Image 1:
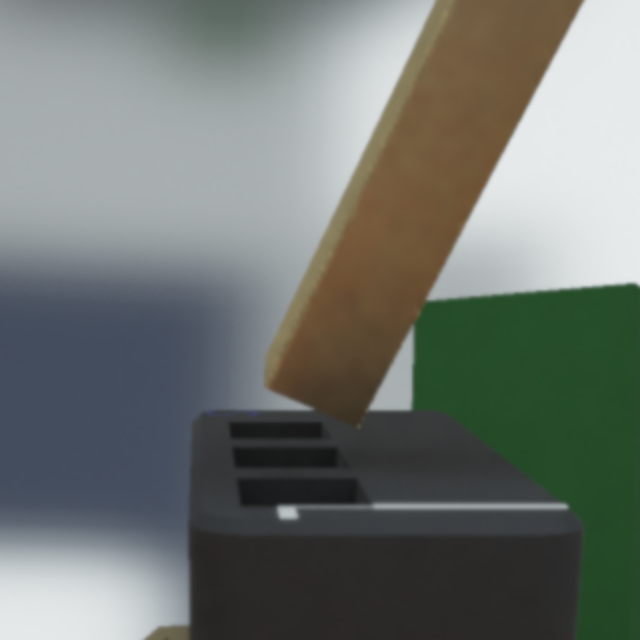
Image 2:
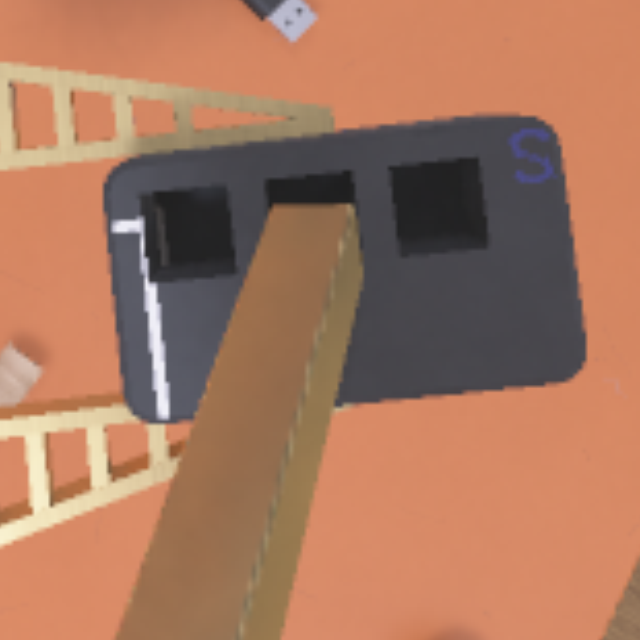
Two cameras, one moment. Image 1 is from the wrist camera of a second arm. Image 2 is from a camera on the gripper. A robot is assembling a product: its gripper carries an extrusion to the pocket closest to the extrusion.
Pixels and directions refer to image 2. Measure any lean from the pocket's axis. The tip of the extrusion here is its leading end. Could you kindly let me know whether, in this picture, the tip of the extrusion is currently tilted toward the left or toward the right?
The tip is tilted toward the right.
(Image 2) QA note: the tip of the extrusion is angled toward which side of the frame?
Right
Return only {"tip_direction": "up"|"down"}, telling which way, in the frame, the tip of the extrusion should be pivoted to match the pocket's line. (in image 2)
{"tip_direction": "down"}
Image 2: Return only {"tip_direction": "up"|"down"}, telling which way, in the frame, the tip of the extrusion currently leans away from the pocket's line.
{"tip_direction": "up"}
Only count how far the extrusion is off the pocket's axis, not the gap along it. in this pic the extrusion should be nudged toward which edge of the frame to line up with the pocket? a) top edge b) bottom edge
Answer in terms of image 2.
a
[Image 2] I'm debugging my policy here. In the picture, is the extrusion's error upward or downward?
Downward
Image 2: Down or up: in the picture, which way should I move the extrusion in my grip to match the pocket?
up
